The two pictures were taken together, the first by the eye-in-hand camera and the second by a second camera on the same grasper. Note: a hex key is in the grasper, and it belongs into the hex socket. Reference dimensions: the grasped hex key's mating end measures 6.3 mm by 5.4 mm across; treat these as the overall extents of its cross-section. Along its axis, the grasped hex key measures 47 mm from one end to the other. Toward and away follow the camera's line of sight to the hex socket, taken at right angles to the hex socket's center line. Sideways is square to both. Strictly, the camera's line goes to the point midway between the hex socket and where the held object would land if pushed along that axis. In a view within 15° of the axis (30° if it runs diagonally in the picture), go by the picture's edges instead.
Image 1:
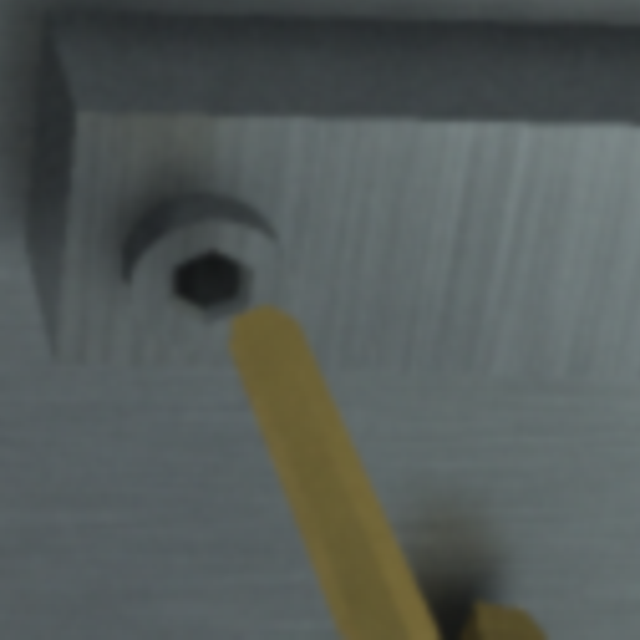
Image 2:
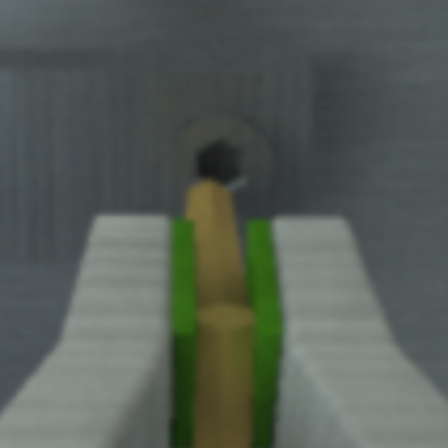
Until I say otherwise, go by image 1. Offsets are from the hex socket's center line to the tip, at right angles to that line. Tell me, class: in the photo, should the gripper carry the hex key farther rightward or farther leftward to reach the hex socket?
It should carry it farther leftward.
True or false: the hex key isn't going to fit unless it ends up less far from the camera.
False
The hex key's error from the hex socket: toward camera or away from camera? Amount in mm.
Toward camera, 2 mm.
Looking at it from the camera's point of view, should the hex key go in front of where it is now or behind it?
behind
